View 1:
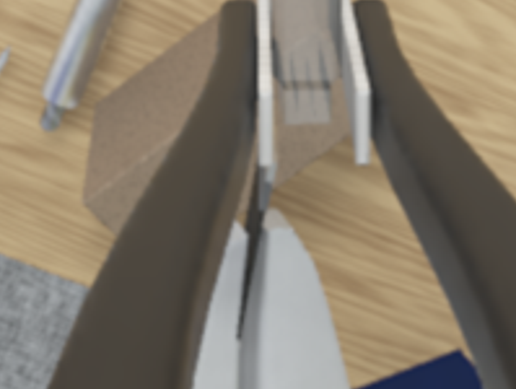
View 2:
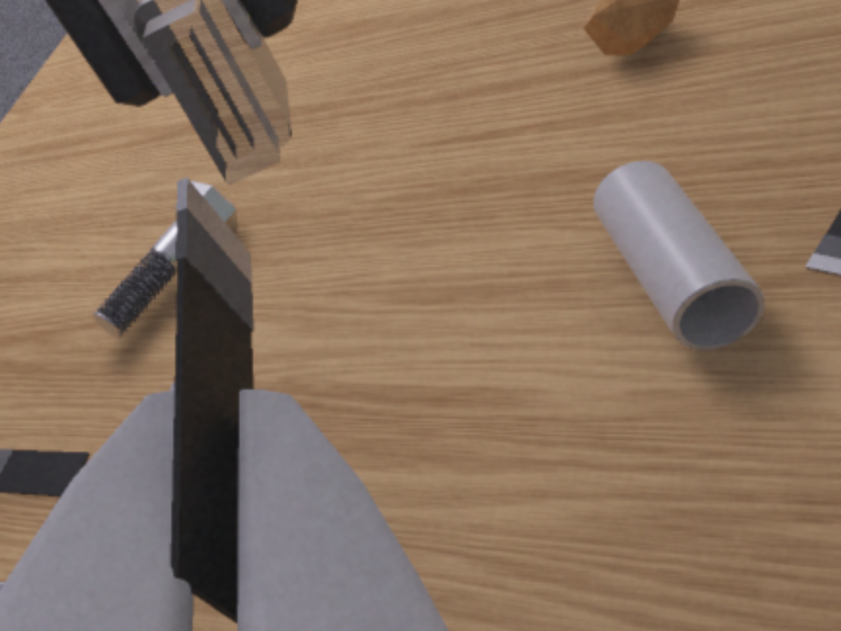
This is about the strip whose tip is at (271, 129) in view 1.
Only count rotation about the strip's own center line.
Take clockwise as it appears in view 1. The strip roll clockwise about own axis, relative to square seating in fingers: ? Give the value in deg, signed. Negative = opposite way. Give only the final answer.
+27
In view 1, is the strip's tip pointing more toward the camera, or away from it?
toward
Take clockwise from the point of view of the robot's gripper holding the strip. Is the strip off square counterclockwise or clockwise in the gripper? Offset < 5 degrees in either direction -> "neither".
counterclockwise
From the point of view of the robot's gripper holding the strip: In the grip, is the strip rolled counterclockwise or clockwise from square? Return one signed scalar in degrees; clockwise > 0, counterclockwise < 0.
-27
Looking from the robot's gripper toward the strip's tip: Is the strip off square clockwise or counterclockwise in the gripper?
counterclockwise
